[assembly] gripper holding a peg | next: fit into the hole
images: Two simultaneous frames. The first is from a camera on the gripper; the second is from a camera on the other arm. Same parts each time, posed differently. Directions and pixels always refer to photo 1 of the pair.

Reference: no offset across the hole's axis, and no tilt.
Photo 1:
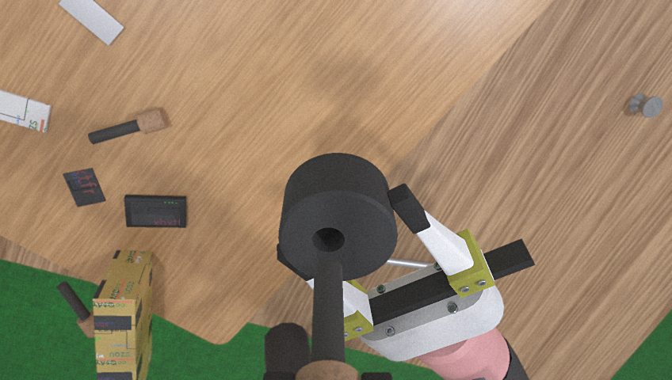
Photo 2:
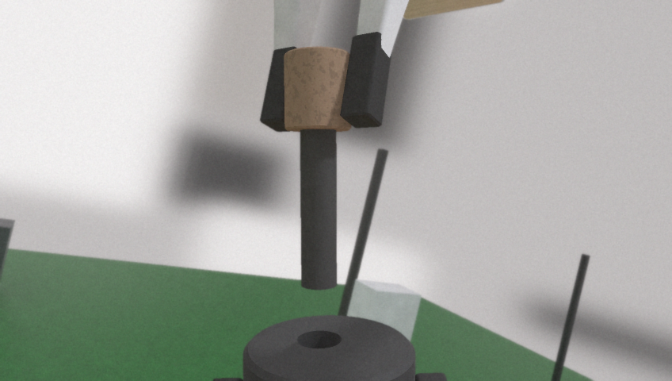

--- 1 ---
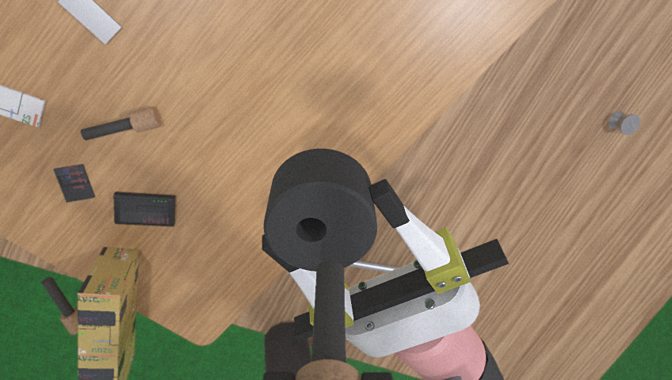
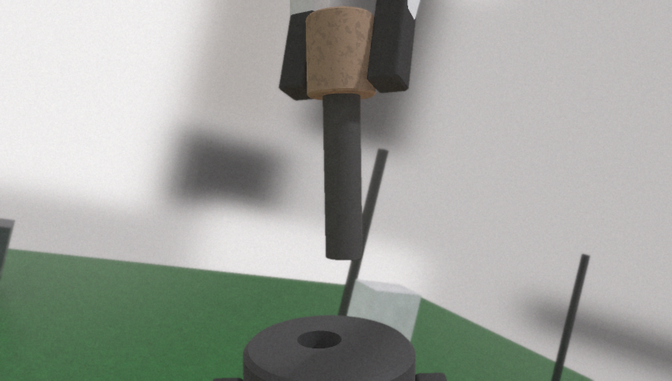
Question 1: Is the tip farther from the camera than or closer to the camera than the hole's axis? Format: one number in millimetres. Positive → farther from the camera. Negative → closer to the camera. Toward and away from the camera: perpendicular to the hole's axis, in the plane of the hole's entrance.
-1
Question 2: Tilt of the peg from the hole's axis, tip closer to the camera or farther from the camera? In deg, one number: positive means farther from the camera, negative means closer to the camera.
0
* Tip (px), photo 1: (330, 271)
